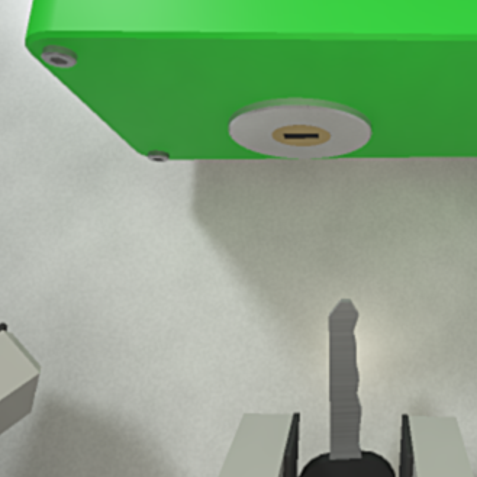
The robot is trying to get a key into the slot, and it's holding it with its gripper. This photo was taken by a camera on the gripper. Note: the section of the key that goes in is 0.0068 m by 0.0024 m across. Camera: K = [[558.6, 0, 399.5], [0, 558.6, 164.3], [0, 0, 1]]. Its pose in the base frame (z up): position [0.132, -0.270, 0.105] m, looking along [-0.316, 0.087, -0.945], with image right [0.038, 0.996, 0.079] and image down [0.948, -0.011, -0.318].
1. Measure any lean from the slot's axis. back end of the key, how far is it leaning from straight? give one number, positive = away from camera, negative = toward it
+22°

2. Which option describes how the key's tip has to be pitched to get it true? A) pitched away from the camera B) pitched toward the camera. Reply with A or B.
A

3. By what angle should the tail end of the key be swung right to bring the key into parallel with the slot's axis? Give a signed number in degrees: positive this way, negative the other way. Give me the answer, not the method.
-1

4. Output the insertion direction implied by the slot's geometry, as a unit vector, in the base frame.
[-1.00, 0.00, 0.00]

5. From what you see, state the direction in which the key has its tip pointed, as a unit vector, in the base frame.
[-0.93, 0.00, 0.37]

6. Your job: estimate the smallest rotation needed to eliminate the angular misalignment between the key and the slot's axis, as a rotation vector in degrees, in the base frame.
[0, -22, 0]

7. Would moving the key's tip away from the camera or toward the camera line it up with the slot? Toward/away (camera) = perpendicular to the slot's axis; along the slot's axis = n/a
Toward

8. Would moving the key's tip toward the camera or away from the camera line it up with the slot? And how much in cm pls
Toward, 0.33 cm

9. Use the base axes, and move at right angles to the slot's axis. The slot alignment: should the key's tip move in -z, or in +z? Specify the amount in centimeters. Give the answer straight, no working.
+z, 0.38 cm

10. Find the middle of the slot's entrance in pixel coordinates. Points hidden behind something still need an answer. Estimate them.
(301, 136)

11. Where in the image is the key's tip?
(345, 300)

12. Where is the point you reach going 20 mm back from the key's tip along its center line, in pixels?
(346, 394)

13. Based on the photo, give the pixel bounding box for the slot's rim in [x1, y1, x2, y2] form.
[283, 133, 319, 138]

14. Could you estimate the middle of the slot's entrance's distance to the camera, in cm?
12.5 cm

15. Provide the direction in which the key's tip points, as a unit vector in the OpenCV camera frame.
[0.00, -1.00, -0.05]

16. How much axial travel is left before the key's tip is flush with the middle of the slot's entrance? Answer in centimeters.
3.52 cm

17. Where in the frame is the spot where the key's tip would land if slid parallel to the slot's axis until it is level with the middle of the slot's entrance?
(344, 141)
